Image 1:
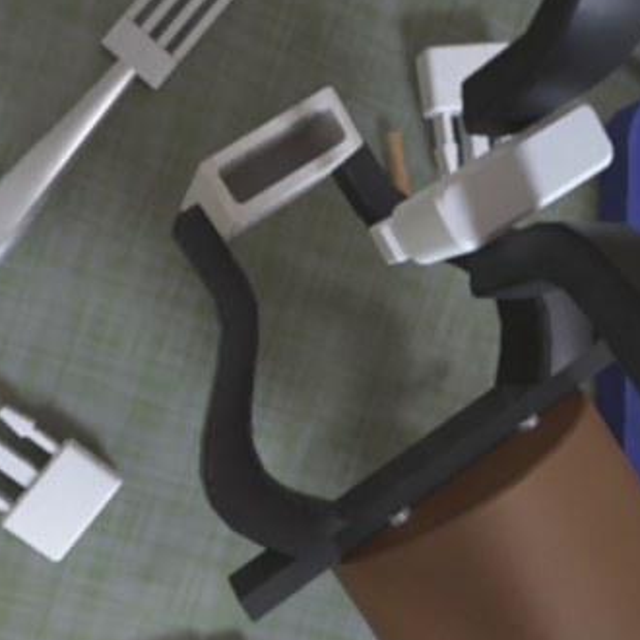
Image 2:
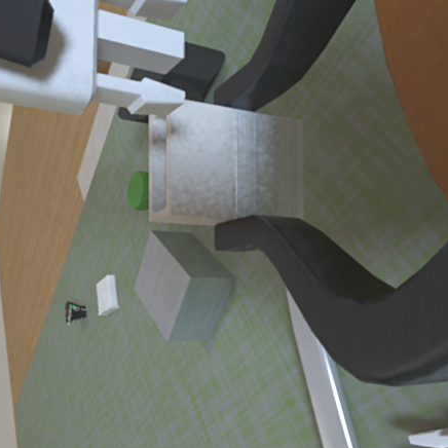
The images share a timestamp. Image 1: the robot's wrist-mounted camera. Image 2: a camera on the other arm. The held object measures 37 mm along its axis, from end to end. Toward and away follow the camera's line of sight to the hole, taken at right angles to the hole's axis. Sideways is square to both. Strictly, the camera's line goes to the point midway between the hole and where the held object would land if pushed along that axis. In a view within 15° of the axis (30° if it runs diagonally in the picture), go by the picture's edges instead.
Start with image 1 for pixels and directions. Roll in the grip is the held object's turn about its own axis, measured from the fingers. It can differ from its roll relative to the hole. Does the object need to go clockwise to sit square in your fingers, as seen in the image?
Yes
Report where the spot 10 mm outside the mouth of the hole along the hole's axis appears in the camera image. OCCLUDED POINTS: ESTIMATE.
[295, 139]
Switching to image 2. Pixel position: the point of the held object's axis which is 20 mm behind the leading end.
[80, 31]
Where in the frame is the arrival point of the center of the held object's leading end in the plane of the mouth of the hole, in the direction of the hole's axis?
[211, 62]
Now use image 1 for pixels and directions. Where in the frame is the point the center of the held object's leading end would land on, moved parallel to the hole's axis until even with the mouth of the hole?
[410, 224]
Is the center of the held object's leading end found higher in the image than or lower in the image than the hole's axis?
Lower
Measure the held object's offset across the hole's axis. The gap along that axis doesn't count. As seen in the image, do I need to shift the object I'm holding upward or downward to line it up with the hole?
upward
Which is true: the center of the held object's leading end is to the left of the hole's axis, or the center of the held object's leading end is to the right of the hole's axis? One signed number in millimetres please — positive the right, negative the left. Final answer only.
25.1
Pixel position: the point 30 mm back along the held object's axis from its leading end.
[506, 183]
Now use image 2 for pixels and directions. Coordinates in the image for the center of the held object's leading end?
[176, 54]
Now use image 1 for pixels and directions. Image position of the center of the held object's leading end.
[426, 217]
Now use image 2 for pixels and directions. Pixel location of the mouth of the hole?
[159, 162]
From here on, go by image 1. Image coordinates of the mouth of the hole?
[283, 153]
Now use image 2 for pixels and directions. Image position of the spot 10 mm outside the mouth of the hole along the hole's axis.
[123, 157]
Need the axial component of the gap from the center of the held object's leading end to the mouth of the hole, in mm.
8.1 mm
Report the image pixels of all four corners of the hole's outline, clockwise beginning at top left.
[152, 119], [166, 107], [166, 208], [152, 213]
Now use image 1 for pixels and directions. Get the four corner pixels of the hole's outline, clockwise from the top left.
[214, 169], [327, 101], [349, 138], [238, 207]
